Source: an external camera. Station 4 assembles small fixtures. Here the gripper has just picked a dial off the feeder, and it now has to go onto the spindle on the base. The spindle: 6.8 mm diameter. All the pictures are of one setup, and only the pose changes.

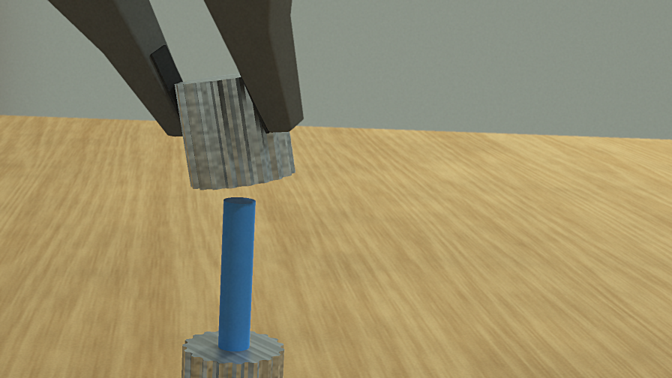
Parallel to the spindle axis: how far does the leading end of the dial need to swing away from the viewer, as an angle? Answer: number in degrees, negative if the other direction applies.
2.5
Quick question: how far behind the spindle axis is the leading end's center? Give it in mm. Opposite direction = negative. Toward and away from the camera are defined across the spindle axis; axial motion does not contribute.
-1.4
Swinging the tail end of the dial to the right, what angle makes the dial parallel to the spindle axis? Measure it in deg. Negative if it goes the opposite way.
10.7

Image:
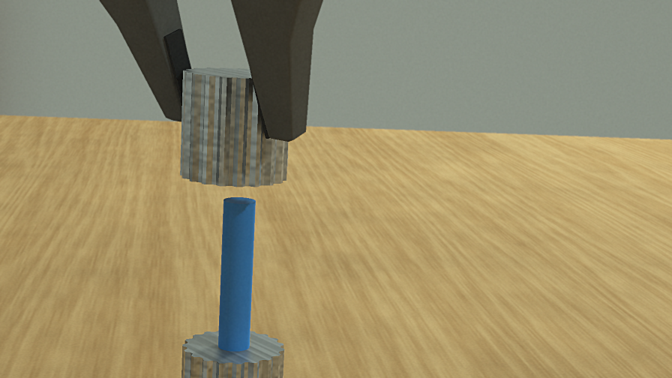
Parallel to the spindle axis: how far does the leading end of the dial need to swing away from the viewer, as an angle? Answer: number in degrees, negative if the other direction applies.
0.0
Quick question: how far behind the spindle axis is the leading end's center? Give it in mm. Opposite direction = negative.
-2.6
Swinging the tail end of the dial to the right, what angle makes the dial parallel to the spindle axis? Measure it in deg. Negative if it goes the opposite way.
0.0

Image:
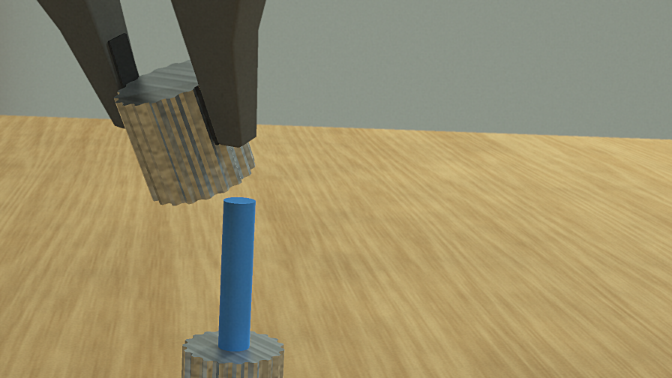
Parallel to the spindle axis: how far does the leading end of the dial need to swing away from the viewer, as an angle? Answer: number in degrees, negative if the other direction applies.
-12.8
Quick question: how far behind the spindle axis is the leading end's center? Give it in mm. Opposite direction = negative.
-8.1
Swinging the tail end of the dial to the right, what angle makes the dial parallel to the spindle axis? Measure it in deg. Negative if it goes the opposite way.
19.6

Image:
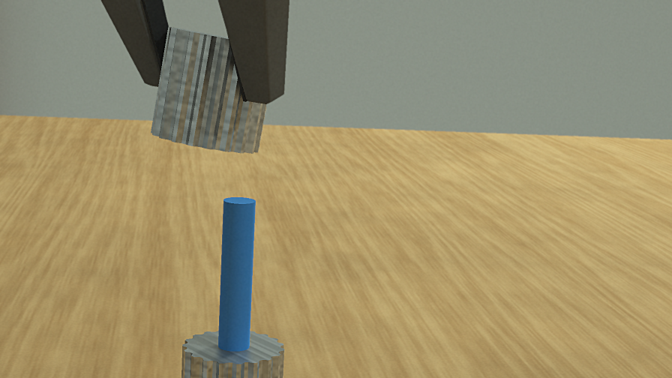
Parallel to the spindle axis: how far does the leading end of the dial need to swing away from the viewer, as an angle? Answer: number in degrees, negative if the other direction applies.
2.5
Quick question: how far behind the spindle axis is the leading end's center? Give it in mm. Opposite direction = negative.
-5.2
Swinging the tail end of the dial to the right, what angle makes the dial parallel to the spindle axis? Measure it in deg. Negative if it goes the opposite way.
-7.8
